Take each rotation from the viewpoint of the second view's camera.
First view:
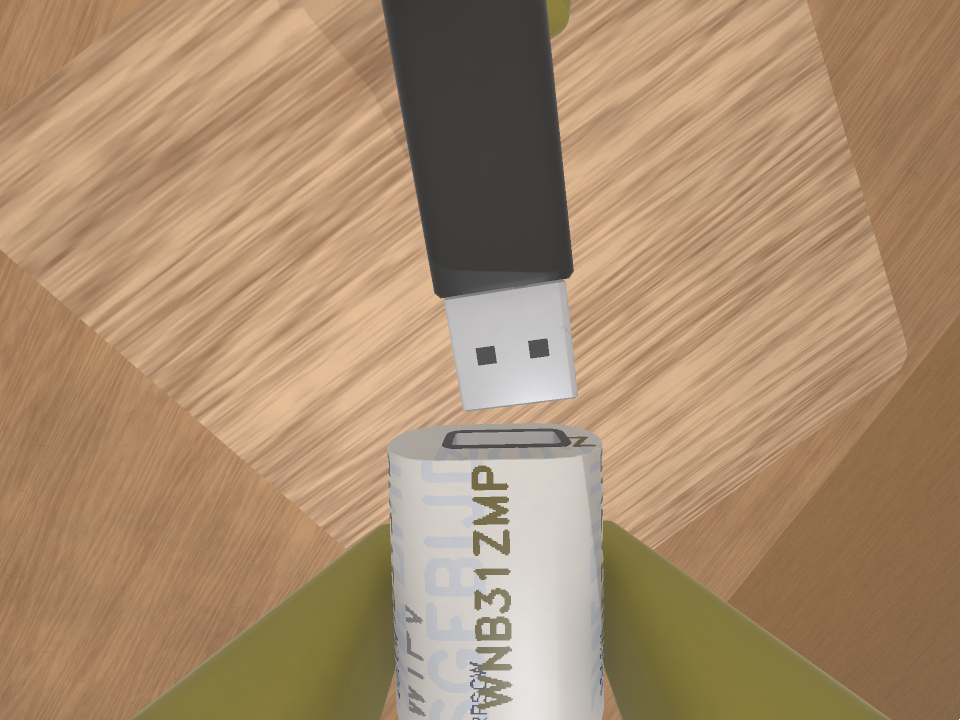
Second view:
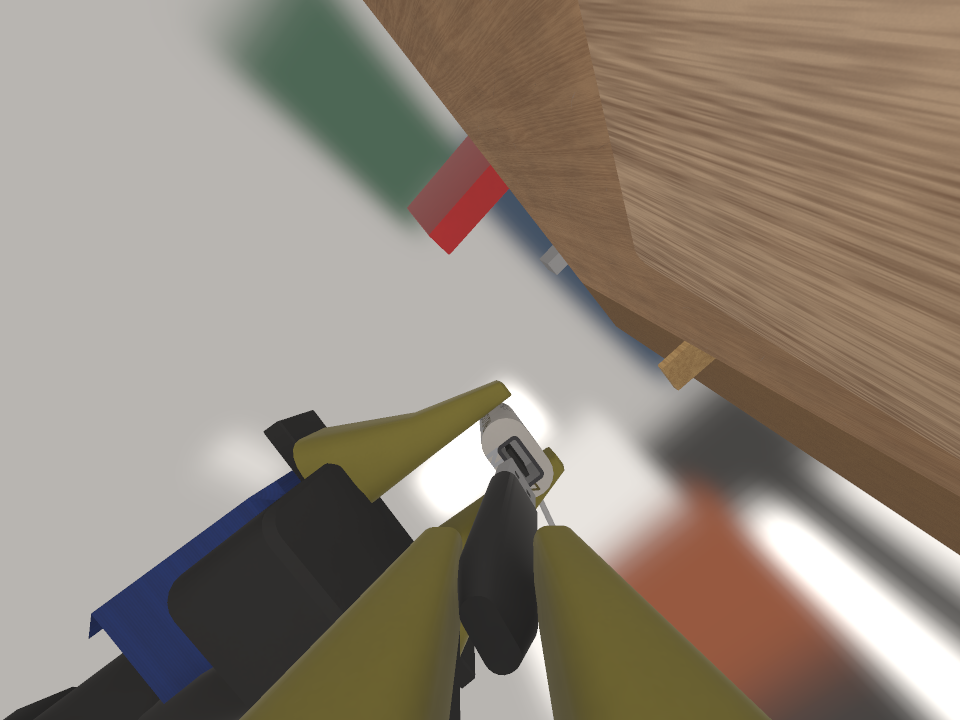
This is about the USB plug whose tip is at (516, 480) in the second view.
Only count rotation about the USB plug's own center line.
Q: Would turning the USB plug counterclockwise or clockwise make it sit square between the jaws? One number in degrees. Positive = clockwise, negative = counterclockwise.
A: 31
